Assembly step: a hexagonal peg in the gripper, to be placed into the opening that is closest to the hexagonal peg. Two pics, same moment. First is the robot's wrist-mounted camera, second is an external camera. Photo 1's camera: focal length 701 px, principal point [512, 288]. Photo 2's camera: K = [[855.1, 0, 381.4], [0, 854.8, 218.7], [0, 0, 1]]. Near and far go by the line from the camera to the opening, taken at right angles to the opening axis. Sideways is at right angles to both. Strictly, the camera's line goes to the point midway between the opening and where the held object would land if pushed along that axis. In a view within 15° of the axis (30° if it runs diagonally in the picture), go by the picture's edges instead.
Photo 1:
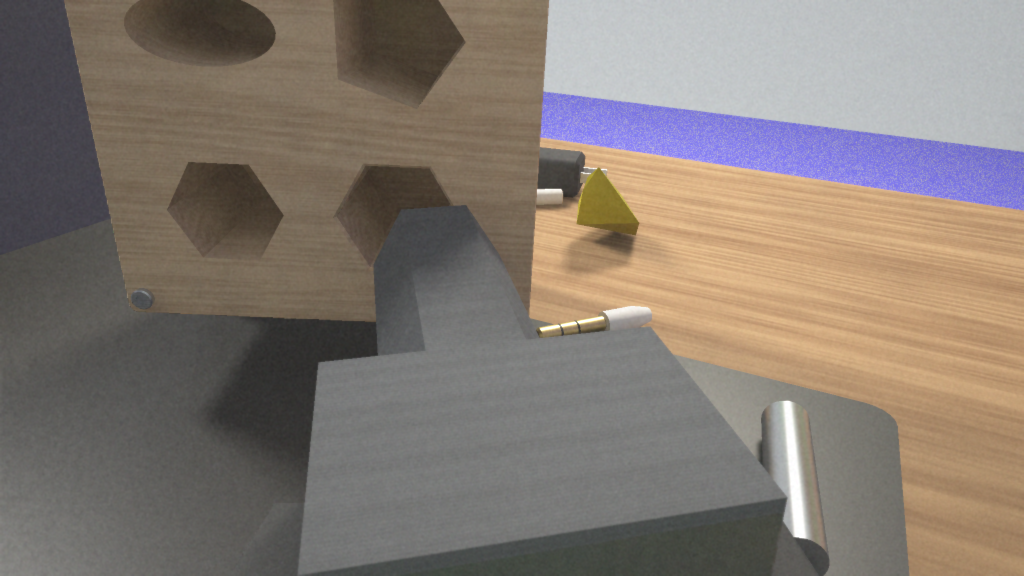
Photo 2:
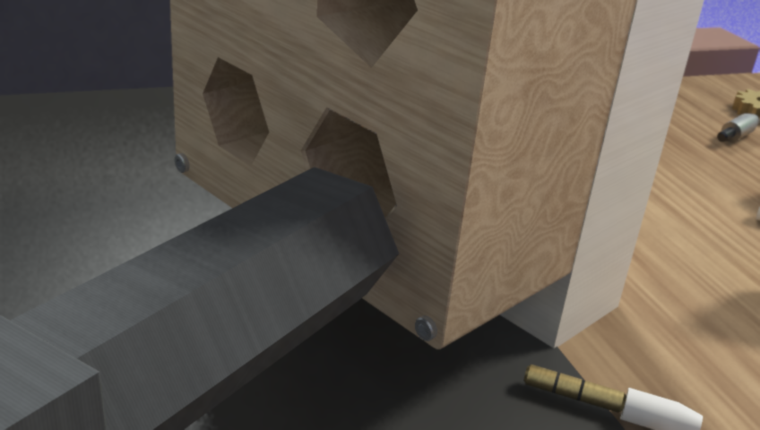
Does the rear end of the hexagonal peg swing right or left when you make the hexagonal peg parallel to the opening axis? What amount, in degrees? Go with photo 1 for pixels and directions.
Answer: Left, 11°
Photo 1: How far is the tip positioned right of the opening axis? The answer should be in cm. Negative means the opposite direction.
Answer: 1.4
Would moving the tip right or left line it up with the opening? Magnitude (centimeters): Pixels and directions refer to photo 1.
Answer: Left, 1.4 cm
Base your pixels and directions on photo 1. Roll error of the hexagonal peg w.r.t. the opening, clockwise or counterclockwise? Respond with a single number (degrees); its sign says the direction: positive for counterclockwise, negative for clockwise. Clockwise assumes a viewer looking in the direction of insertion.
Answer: 3
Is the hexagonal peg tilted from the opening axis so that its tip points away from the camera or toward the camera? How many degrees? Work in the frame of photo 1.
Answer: Away, 5°
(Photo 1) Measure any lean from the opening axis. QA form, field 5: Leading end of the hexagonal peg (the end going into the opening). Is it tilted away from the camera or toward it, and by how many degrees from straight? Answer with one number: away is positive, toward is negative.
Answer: 5°
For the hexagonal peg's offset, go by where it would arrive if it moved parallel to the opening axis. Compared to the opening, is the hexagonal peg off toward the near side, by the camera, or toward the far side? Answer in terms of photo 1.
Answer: Toward the far side, 2 mm.
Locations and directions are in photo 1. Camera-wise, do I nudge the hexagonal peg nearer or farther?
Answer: nearer
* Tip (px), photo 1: [437, 259]
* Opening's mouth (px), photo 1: [398, 220]
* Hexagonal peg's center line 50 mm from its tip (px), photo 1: [459, 343]
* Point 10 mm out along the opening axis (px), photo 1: [393, 232]
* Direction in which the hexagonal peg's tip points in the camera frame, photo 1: [-0.20, -0.41, 0.89]
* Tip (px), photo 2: [340, 231]
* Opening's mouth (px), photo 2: [346, 176]
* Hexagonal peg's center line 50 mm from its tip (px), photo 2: [203, 316]
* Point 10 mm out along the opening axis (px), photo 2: [318, 186]
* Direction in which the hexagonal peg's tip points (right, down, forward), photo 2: [0.56, -0.36, 0.75]
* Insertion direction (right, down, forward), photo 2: [0.72, -0.30, 0.63]
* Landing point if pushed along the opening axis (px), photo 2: [377, 216]
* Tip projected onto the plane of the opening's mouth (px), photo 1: [441, 242]
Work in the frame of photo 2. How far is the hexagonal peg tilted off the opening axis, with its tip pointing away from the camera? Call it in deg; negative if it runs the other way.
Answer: 10
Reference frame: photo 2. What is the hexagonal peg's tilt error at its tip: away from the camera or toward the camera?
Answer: The tip is off by 10° away from the camera.
